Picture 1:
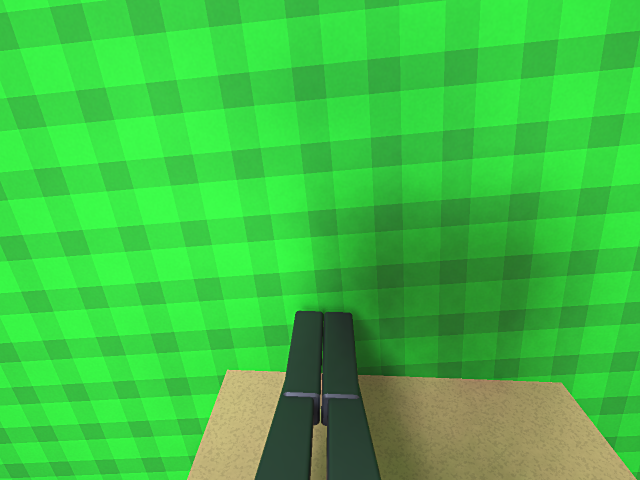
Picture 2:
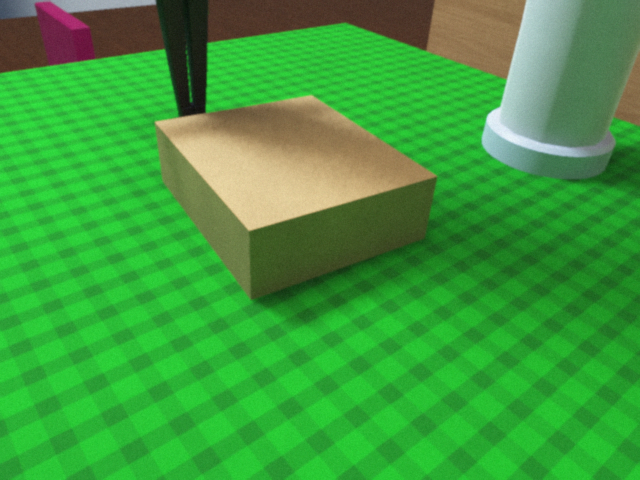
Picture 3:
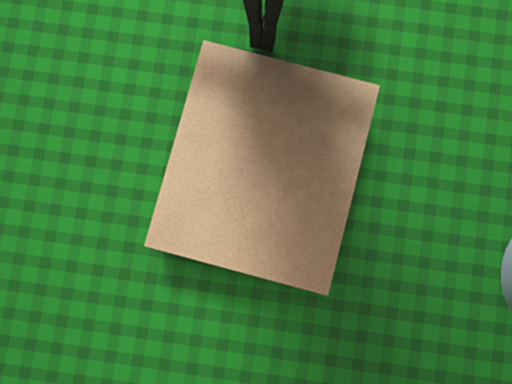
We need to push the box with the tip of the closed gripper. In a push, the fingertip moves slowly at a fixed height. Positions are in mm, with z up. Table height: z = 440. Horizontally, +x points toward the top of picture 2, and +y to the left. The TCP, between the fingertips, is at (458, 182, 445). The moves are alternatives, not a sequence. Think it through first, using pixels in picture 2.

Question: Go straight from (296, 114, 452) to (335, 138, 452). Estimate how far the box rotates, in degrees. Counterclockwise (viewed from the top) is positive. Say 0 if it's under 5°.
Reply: Center of mass: (286, 178)
Path: (283, 315) to (237, 257)
Looking along the push, its line passes 51 mm left of the center of mass.
Pushing on the left turns it clockwise.
Answer: -9

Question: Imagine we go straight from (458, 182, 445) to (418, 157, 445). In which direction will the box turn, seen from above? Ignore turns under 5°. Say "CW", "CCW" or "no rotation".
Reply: Center of mass: (286, 178)
Path: (195, 149) to (224, 181)
Looking along the push, its line passes 23 mm right of the center of mass.
Pushing on the right turns it counterclockwise.
Answer: CCW

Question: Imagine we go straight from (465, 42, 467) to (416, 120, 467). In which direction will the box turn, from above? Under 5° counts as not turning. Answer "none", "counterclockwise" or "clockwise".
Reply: Center of mass: (286, 178)
Path: (406, 126) to (285, 153)
Looking along the push, its line passes 16 mm right of the center of mass.
Pushing on the right turns it counterclockwise.
Answer: counterclockwise

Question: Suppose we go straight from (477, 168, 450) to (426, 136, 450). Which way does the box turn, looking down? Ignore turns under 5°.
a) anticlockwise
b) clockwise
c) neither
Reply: Center of mass: (286, 178)
Path: (221, 132) to (260, 169)
The line of the push goes through the center of mass.
That leaves almost no lever to turn it.
Answer: c
